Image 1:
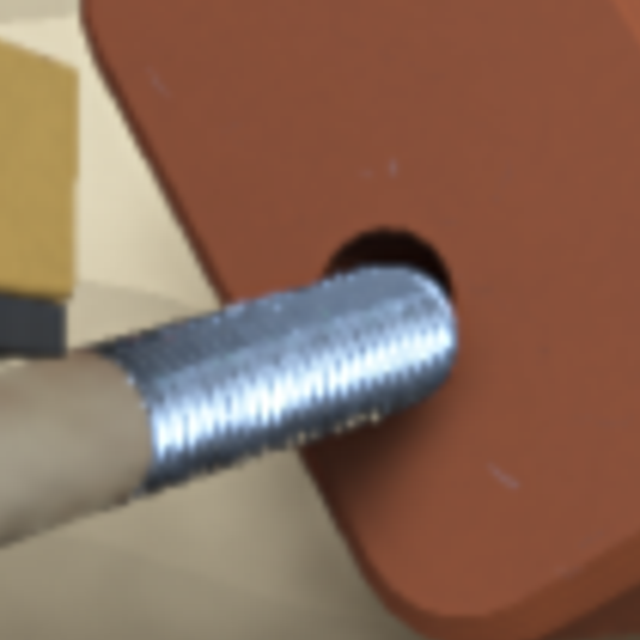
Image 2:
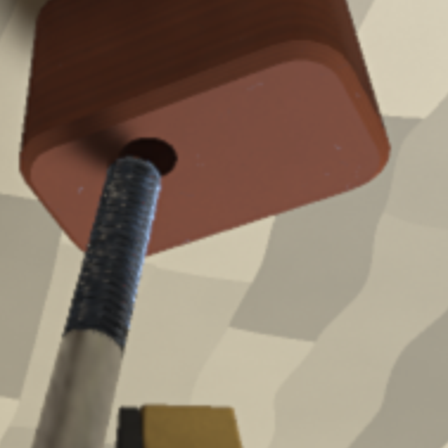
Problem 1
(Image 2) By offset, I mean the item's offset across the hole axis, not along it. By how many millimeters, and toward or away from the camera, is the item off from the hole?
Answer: 1.6 mm away from the camera.
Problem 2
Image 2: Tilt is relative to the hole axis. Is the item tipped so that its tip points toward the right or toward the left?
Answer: Its tip points toward the right.
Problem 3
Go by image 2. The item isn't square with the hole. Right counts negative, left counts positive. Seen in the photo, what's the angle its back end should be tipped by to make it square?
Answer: -10°
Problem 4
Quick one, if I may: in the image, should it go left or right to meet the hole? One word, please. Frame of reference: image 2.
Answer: right
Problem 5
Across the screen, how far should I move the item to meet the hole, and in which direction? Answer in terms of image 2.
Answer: 2.0 mm to the right
